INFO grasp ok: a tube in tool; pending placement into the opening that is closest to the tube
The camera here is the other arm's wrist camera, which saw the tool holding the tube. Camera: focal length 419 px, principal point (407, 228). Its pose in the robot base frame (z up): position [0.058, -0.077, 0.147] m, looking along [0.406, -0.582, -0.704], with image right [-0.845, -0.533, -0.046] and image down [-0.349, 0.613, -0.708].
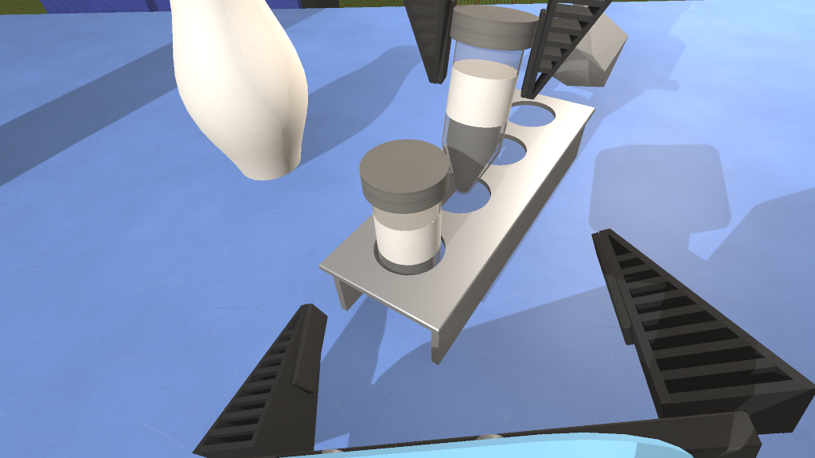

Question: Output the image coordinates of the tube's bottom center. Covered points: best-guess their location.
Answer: (462, 191)
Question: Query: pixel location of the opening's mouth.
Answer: (458, 191)
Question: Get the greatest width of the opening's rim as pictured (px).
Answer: 64 px
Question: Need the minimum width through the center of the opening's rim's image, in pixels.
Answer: 40 px
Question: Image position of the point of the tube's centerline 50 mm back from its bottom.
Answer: (484, 71)
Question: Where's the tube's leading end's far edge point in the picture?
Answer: (462, 187)
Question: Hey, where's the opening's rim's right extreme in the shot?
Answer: (490, 193)
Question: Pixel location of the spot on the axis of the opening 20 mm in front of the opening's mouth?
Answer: (460, 152)
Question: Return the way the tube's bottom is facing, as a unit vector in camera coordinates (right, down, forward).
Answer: [-0.08, 0.80, 0.60]
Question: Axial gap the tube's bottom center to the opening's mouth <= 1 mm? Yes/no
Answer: Yes
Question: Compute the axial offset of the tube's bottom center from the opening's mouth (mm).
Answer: 1 mm
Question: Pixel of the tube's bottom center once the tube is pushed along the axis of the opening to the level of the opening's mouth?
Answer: (462, 192)
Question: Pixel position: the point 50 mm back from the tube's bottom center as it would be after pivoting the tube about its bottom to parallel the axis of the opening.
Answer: (469, 78)
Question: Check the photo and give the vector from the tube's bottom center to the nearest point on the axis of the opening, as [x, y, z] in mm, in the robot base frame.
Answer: [1.4, 0.5, 0.0]
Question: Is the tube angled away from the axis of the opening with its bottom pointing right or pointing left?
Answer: Left
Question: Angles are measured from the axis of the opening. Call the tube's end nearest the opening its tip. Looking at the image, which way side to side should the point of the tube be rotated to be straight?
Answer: Right
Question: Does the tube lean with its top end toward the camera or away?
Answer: away
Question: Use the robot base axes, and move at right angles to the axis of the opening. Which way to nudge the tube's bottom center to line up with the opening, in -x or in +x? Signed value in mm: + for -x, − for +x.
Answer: -1
